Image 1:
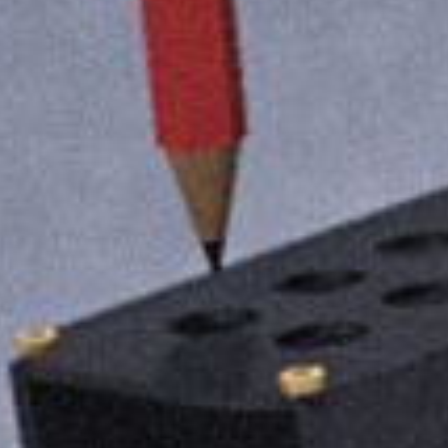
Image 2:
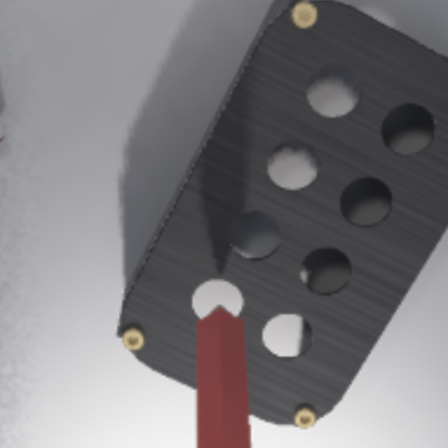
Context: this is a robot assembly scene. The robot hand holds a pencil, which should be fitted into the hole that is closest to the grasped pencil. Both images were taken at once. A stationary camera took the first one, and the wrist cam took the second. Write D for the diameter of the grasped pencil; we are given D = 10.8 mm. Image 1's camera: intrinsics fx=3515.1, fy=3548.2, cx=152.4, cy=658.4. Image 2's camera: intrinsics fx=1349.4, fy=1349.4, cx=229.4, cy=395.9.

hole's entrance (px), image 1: x=213, y=321
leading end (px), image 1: x=216, y=270
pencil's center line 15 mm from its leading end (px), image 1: x=202, y=140
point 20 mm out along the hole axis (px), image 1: x=190, y=149
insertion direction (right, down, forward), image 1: [0.14, 0.93, 0.33]
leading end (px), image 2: x=219, y=306
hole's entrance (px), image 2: x=217, y=303
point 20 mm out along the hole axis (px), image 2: x=216, y=341
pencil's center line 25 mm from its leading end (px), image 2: x=221, y=351
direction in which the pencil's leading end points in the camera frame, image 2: [-0.02, -0.42, 0.91]
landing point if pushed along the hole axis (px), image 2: x=219, y=297
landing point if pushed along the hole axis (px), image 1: x=222, y=317
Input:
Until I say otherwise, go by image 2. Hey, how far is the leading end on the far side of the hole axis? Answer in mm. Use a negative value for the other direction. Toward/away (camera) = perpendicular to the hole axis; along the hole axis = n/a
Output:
-1.6
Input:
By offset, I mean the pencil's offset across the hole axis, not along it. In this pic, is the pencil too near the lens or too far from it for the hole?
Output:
Too near
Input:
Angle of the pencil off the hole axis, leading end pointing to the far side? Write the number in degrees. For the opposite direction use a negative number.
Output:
+2
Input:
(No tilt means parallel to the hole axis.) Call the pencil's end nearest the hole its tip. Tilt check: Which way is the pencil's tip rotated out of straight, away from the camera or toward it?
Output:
The tip is rotated 2° away from the camera.
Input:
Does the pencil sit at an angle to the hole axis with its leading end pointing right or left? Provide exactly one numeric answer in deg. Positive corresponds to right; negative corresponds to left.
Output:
-1
